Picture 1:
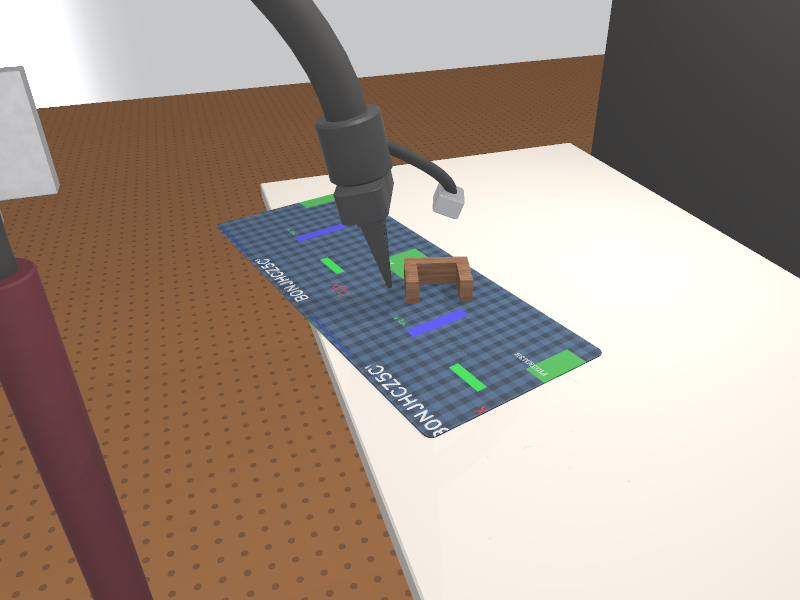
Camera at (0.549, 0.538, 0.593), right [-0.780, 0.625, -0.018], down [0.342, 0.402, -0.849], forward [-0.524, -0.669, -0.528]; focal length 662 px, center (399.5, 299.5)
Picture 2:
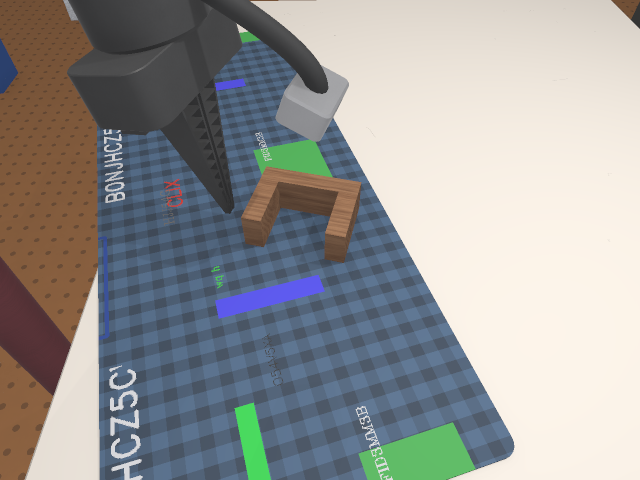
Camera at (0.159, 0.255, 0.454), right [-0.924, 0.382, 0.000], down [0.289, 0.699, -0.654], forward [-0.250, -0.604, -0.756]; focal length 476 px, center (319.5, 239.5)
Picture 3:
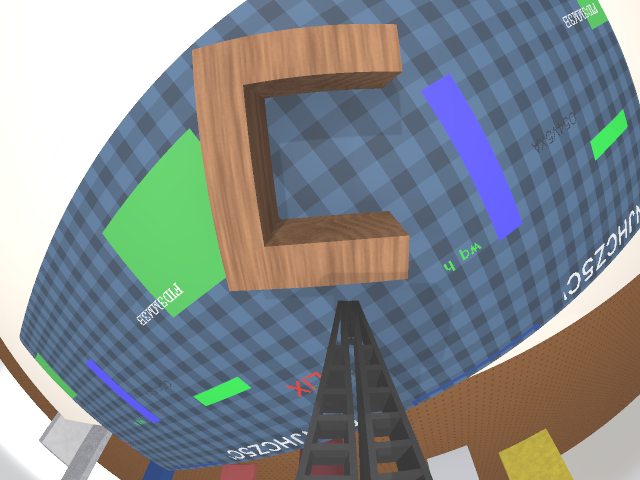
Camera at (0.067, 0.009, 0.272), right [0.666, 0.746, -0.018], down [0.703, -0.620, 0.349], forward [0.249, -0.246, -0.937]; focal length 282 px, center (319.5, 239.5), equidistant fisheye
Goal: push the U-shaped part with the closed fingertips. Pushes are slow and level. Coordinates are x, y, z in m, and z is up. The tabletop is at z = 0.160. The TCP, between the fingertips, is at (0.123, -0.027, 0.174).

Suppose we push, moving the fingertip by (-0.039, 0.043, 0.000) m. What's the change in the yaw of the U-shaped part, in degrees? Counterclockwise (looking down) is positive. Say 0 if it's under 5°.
26
